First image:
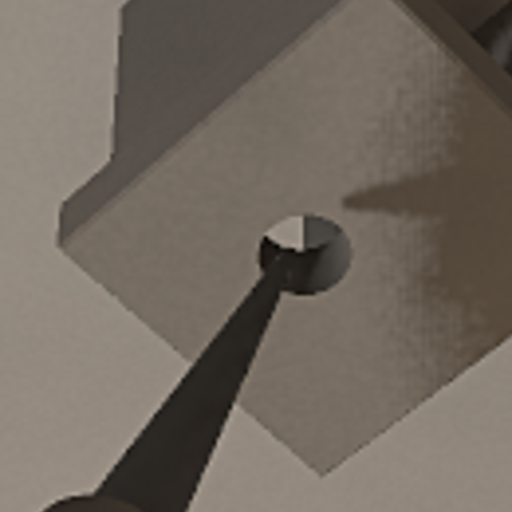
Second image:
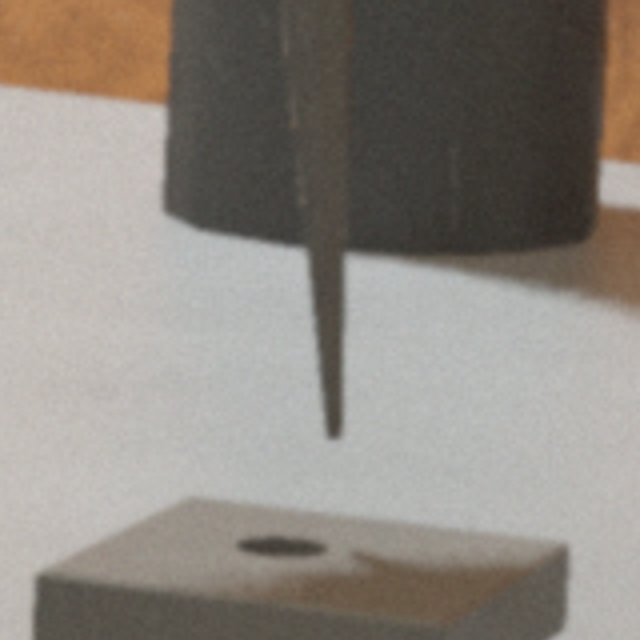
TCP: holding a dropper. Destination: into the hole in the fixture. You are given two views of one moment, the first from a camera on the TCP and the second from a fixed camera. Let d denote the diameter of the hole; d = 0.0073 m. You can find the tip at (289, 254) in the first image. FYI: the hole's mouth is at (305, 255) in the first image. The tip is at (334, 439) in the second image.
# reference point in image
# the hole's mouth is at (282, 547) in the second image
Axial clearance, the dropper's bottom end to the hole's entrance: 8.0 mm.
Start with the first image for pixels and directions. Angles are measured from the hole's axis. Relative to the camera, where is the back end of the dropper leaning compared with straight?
Toward the camera
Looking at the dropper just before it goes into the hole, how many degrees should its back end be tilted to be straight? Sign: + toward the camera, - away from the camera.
-4°
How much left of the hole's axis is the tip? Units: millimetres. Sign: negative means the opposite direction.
1.2
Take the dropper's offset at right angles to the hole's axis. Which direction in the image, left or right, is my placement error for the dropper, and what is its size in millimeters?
Left, 1.2 mm
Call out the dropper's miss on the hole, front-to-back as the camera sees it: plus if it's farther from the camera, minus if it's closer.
-5.0 mm
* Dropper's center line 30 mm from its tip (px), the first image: (165, 463)
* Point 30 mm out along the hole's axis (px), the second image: (301, 167)
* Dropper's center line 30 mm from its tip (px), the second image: (318, 63)
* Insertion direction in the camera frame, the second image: [-0.05, 1.00, 0.07]
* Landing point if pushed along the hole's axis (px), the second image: (329, 539)
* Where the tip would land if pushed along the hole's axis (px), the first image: (286, 201)
